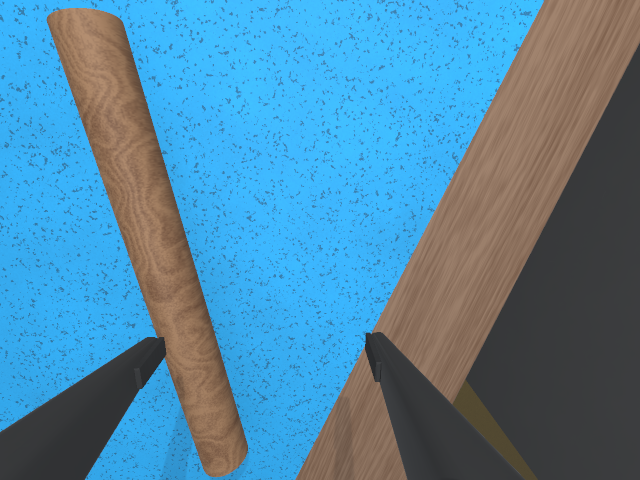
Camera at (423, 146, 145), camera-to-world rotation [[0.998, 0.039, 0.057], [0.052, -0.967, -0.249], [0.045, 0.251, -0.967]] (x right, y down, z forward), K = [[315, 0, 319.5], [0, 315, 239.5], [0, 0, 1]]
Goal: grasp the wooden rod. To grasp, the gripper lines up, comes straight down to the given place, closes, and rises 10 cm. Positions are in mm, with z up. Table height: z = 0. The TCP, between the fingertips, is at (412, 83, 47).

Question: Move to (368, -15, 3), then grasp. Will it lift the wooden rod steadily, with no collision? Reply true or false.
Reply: false

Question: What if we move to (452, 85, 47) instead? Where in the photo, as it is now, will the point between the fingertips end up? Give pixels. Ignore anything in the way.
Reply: (380, 340)

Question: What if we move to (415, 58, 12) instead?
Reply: (282, 348)
